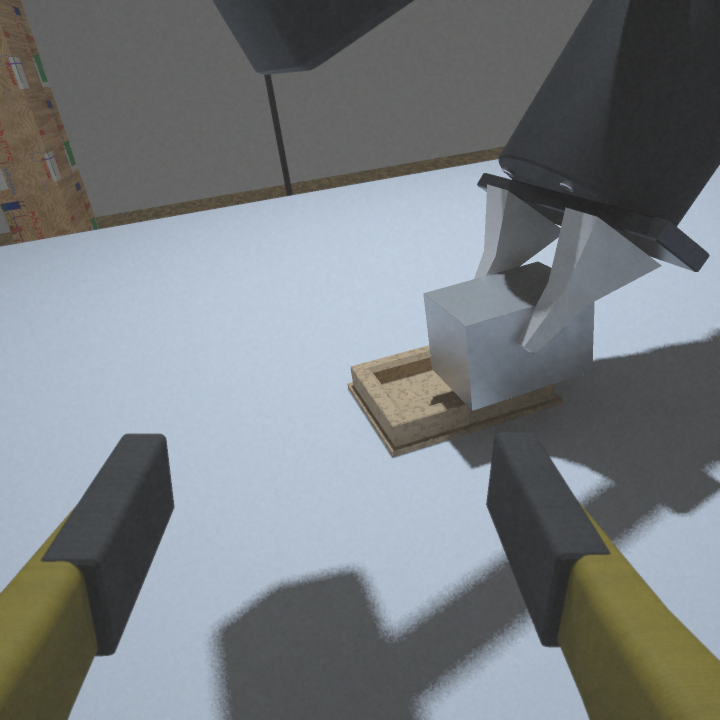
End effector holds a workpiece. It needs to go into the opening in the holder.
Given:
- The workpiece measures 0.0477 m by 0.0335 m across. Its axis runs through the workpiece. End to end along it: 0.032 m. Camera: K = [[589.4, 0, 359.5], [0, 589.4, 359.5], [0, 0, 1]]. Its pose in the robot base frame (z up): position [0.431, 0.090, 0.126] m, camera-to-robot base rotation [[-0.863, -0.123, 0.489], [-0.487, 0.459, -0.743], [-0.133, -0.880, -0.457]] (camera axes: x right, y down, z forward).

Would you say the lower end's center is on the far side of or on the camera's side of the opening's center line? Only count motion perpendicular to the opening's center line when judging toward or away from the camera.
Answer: Camera's side
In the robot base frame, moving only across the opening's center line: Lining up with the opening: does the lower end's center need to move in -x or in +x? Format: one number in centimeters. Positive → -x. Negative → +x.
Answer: -2.46
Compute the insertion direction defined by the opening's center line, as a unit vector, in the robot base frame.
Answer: [0.00, 0.00, -1.00]
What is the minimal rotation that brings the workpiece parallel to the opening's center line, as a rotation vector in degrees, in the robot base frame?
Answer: [2, -1, 0]
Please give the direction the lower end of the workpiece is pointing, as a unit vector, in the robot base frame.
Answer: [-0.01, -0.03, -1.00]
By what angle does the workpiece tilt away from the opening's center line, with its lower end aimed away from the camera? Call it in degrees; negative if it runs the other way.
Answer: 1
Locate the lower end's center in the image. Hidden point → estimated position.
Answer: [508, 370]
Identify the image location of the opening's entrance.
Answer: [446, 371]
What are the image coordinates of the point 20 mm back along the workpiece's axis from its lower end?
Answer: [506, 322]
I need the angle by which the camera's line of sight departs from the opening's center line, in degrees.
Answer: 61
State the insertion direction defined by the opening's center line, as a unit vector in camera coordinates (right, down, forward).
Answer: [0.13, 0.88, 0.46]
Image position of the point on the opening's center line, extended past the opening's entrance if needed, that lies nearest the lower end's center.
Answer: [445, 363]
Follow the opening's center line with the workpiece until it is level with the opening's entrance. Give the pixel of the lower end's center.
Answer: [508, 378]
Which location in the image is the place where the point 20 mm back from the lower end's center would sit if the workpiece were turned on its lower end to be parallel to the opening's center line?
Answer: [507, 321]
